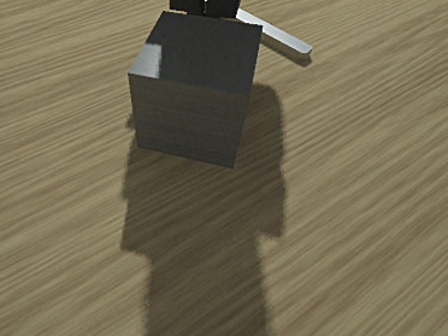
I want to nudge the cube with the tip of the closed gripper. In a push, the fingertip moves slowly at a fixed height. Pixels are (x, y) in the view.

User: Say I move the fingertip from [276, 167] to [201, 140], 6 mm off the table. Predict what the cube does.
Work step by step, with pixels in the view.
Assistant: In the view, it goes mostly left.
The center of mass is at [197, 88]. Projected to the push's height, it's at [195, 115].
The push's line passes below the center of mass.
Pushing left, below the center of mass, turns it clockwise.
Answer: It slides, and turns clockwise by about 30° (seen from above).
